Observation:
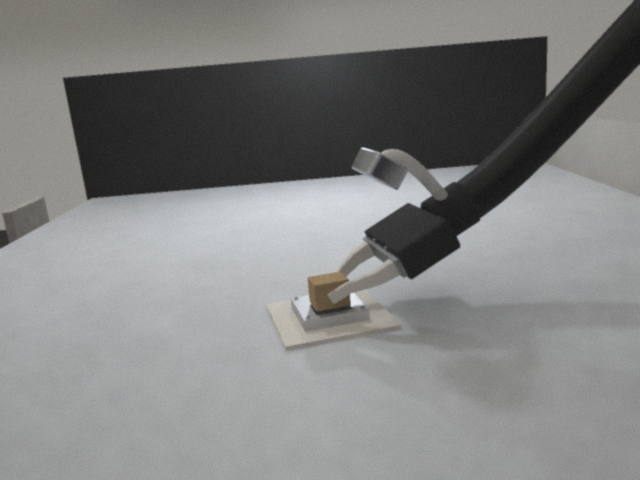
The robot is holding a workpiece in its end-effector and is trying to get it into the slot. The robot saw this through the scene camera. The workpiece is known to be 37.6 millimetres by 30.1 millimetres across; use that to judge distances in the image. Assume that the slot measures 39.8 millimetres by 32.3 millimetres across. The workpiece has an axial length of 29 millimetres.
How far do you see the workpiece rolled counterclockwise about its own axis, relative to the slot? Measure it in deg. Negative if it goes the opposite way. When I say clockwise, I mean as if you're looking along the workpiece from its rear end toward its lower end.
1

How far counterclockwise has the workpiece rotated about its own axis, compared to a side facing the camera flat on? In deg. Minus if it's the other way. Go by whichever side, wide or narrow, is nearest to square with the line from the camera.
14

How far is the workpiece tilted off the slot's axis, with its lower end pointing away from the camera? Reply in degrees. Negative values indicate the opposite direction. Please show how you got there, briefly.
If it were straight, the workpiece would be seen about 68° from end-on
It's seen about 68° from end-on
Its rear end leans 68 - 68 = 0°
Final answer: 0

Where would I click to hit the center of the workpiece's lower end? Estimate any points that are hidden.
(330, 303)

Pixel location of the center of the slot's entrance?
(330, 306)

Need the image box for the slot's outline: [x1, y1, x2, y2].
[309, 298, 353, 315]

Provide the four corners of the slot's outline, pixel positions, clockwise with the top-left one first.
(309, 304), (344, 298), (353, 308), (316, 315)

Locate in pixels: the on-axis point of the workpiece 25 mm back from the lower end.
(328, 282)

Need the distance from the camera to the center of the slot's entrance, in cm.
62.0 cm

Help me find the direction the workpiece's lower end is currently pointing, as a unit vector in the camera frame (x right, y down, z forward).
[0.08, 0.96, 0.28]

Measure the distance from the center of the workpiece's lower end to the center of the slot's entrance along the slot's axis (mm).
2.3 mm

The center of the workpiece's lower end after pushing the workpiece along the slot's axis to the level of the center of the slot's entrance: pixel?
(330, 305)

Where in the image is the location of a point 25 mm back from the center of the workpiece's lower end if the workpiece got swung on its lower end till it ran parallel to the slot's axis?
(328, 282)

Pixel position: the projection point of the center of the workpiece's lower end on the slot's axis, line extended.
(330, 304)
